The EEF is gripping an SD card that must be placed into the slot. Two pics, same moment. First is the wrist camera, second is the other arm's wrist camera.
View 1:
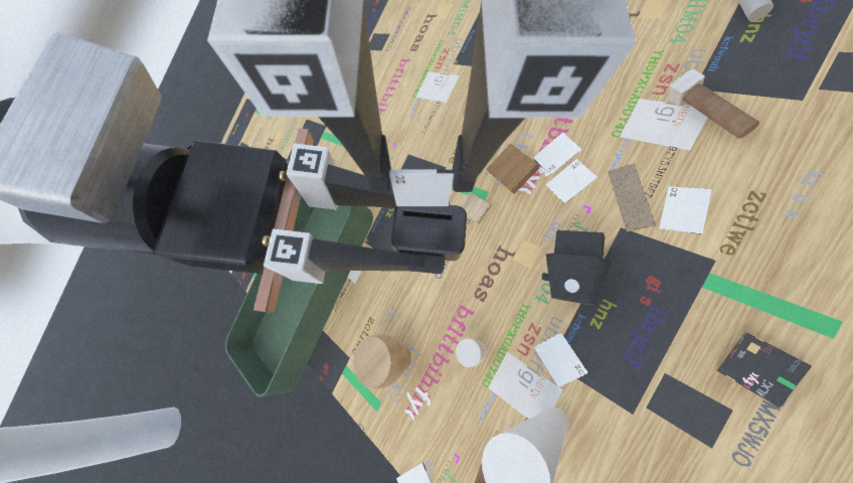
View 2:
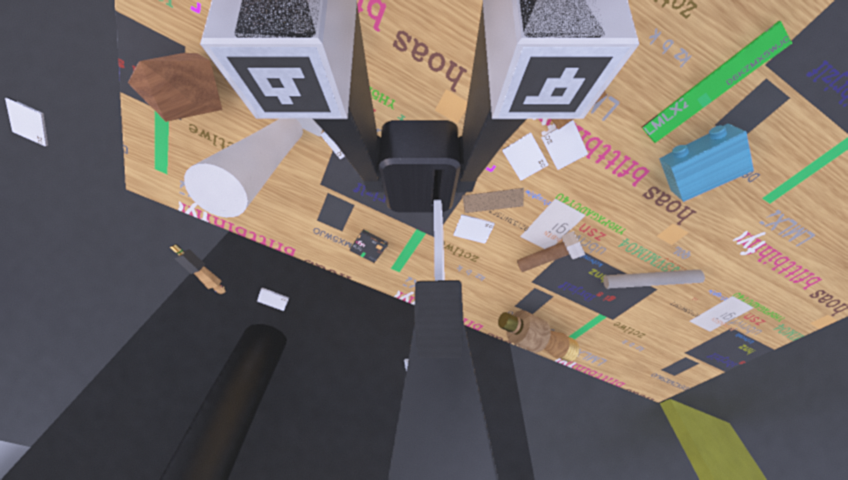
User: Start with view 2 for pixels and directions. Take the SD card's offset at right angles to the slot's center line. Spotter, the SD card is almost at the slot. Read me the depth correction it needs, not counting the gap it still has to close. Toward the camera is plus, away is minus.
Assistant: -2.8 mm

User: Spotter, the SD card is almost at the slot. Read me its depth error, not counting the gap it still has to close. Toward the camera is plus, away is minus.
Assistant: +2.8 mm

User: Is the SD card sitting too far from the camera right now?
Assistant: No

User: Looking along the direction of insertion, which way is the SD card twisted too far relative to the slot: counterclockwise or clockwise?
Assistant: counterclockwise
